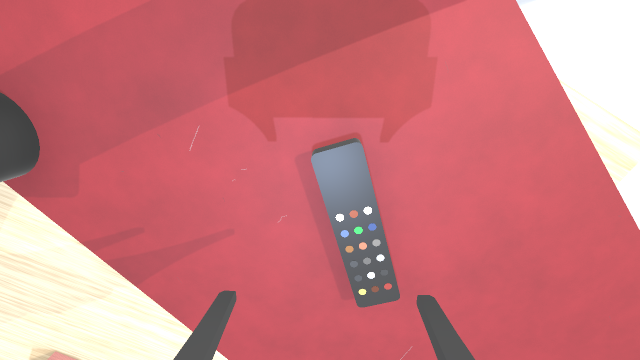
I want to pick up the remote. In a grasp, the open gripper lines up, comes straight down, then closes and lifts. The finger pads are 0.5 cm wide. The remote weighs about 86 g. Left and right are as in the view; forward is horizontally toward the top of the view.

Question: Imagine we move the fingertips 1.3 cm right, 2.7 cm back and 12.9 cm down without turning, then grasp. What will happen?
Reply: It's held firmly, and lifts cleanly.
